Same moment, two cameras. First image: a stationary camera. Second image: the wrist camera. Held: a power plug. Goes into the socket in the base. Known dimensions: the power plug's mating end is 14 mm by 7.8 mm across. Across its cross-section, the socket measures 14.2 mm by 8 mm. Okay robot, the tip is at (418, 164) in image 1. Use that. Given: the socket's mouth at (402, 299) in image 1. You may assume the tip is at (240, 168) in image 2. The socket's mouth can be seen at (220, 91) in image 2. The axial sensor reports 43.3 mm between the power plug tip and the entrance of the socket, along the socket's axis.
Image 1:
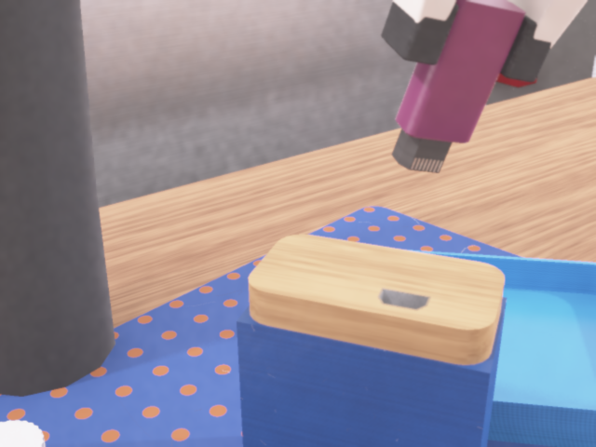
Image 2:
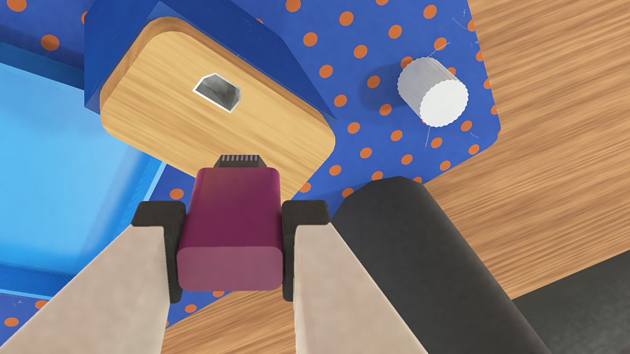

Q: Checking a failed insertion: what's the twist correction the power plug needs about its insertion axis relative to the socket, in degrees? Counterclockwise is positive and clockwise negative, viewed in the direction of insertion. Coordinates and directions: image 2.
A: -38°
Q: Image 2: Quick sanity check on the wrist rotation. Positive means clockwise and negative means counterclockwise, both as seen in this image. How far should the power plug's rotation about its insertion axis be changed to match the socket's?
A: 38°
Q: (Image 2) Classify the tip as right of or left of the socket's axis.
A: left
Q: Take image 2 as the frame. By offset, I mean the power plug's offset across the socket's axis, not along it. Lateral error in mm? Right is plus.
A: -2.4 mm
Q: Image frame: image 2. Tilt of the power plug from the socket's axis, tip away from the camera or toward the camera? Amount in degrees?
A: away, 14°
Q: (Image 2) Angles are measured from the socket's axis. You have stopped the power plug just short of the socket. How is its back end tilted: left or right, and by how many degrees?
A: Left, 10°
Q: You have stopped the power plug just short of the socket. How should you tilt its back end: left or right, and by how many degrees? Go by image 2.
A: Right, 10°
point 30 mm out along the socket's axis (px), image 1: (408, 210)
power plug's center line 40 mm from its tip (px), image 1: (474, 28)
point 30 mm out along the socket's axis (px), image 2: (238, 139)
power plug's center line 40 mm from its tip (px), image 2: (232, 248)
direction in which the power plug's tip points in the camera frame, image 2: [-0.06, -0.43, 0.90]
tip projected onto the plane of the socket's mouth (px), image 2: (213, 93)
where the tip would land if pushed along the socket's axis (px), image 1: (409, 297)
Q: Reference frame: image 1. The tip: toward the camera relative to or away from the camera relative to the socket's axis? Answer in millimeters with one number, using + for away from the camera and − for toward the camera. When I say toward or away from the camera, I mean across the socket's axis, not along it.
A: 1.6
